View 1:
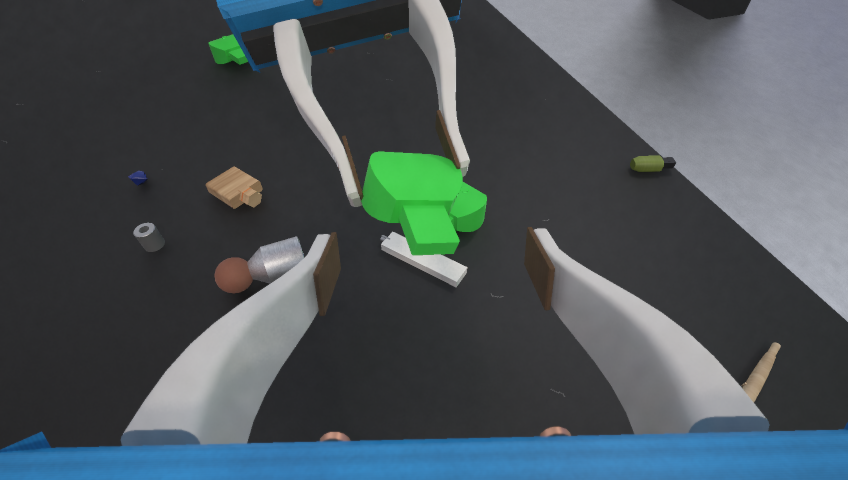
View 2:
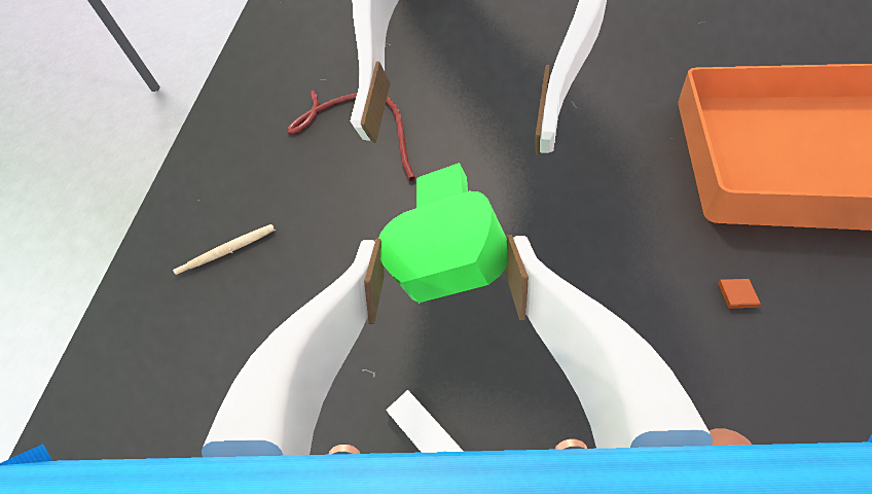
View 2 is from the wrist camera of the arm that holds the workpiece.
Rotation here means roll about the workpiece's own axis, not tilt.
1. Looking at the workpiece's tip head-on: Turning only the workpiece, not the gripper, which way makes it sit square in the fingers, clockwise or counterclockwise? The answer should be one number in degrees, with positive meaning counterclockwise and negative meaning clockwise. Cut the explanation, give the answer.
+22

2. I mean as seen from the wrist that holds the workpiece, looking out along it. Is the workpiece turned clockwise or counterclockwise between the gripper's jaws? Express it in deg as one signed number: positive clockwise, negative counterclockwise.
-22

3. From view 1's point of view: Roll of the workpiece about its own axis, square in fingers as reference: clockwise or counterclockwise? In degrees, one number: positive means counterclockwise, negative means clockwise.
-22
